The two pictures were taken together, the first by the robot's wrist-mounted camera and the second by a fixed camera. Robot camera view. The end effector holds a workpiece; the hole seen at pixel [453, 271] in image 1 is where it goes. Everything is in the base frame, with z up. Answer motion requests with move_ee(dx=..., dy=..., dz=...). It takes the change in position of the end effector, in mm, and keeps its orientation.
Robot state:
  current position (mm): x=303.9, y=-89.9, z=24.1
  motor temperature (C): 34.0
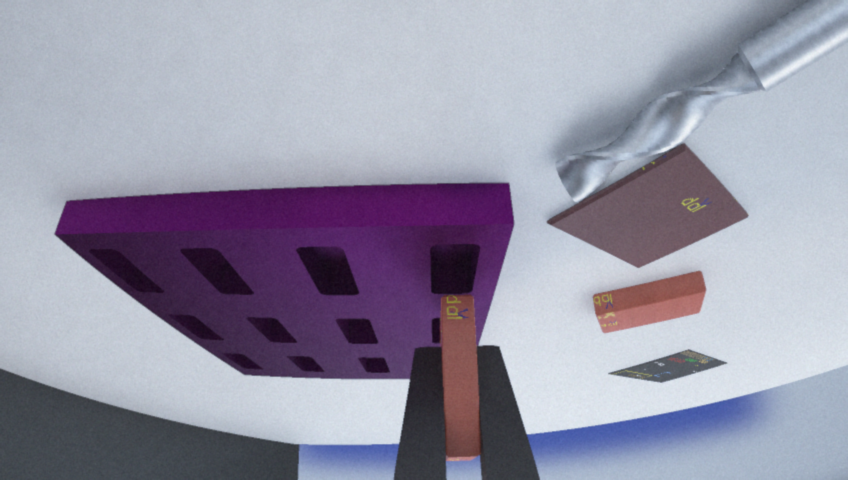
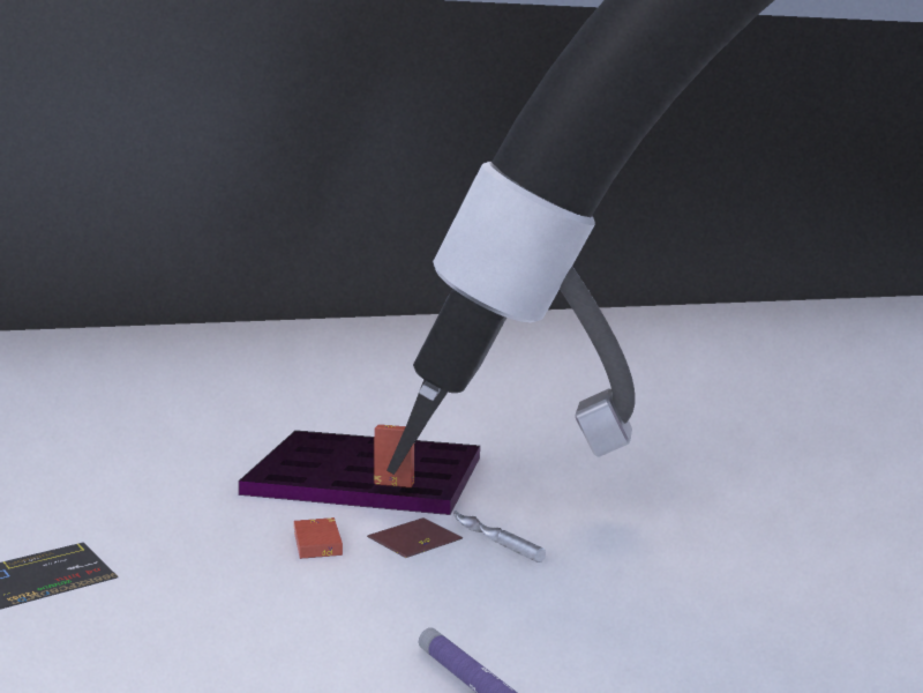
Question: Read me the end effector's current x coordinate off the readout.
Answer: 303.9
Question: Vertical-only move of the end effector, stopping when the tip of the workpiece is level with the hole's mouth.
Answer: move_ee(dx=0.0, dy=0.0, dz=-3.3)
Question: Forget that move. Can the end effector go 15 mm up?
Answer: move_ee(dx=0.0, dy=0.0, dz=15.0)
